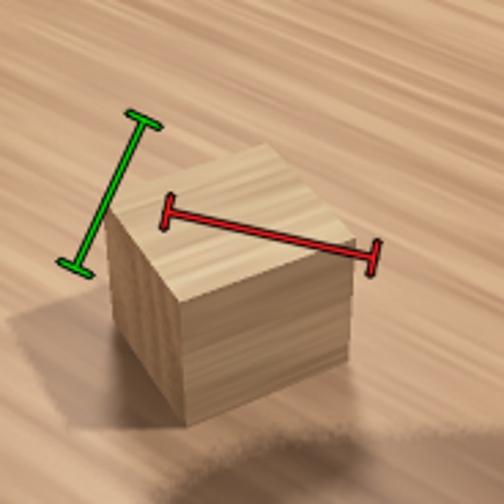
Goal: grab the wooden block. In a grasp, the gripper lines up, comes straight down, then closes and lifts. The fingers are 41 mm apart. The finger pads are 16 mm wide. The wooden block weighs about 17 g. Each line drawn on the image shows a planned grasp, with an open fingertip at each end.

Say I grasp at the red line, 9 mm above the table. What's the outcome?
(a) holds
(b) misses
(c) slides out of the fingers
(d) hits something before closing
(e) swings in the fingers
c
